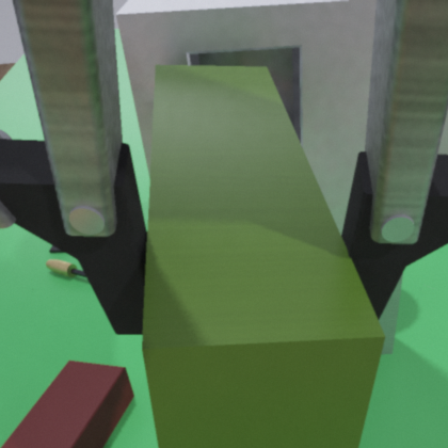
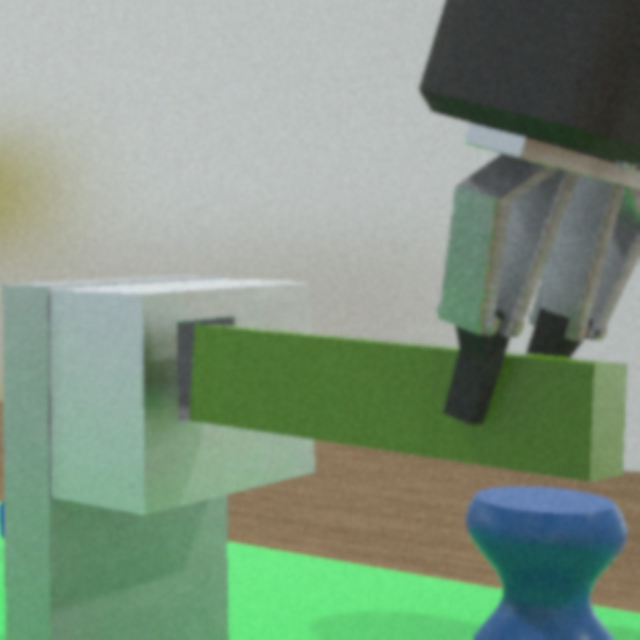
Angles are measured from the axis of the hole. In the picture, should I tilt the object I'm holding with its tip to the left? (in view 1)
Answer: No

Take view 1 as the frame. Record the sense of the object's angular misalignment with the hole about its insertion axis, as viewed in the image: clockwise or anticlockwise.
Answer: clockwise

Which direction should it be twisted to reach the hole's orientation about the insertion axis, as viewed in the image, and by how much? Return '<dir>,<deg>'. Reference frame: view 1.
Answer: counterclockwise,5.2

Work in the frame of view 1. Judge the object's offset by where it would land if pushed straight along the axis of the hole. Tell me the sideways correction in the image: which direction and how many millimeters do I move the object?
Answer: Right, 11 mm

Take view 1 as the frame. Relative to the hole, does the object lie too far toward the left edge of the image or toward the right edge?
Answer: It lies too far toward the left edge.

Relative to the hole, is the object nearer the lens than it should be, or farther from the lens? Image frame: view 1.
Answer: Farther

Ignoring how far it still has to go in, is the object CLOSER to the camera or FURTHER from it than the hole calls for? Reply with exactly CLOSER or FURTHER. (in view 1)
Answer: FURTHER

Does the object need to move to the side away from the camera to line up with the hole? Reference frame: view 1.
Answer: No
